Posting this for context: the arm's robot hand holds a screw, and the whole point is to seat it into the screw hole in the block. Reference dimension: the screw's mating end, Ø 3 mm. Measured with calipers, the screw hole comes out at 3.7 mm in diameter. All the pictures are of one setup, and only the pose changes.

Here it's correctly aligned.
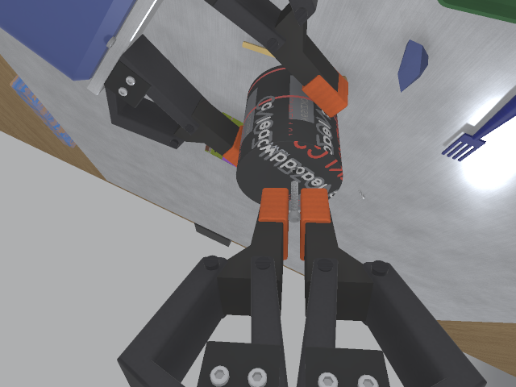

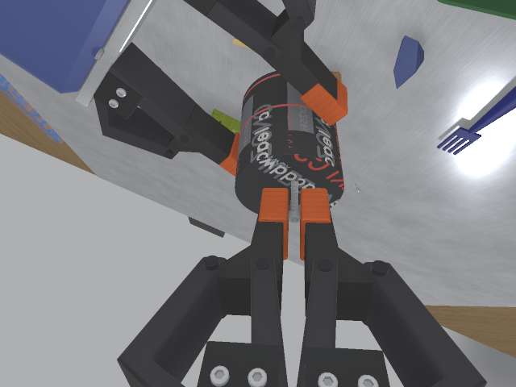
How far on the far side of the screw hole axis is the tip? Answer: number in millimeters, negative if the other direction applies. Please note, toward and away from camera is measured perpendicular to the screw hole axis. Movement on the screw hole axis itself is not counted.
0.0
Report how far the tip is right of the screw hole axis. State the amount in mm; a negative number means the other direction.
-0.2
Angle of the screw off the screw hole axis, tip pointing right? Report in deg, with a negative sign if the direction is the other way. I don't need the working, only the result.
2
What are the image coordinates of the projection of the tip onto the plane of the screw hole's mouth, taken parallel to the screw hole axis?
(294, 182)
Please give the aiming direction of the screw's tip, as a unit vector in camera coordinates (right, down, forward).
[0.07, -0.79, 0.61]
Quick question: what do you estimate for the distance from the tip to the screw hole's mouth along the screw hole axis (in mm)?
0.2 mm
